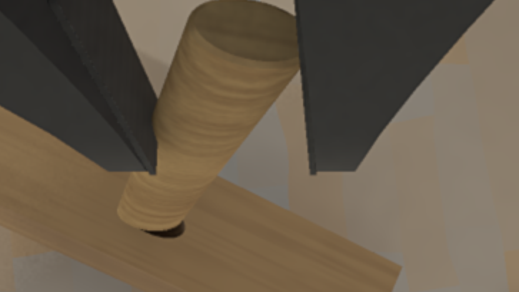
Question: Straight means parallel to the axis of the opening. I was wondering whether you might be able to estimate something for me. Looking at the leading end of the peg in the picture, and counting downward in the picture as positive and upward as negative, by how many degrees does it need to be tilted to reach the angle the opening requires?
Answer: +3°

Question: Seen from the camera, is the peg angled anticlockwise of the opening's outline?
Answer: Yes

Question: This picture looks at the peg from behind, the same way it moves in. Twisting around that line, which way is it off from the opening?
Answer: Counterclockwise.

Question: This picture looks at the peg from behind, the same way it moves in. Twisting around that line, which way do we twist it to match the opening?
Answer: Clockwise.

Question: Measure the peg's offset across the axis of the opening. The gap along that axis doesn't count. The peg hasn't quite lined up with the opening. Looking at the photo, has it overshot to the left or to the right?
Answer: It has overshot to the left.

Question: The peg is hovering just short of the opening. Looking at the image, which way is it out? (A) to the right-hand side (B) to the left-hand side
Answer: B

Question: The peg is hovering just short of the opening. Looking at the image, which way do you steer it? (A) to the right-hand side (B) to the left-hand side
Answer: A

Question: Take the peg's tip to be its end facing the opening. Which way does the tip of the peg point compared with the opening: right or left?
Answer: Left

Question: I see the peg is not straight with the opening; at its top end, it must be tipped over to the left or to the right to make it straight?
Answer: It must be tipped to the left.
